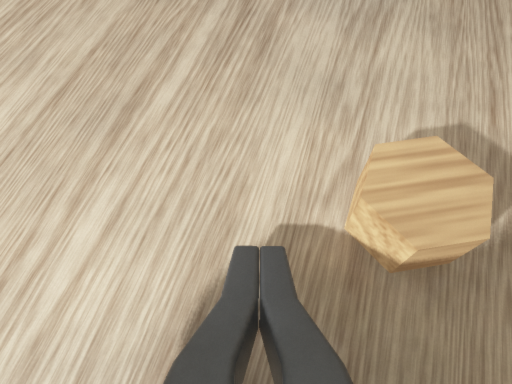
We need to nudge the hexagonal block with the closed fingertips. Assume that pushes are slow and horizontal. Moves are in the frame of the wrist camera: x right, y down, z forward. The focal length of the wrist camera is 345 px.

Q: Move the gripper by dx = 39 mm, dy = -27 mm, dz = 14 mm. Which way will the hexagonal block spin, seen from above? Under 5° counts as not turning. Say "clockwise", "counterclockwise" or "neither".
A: clockwise
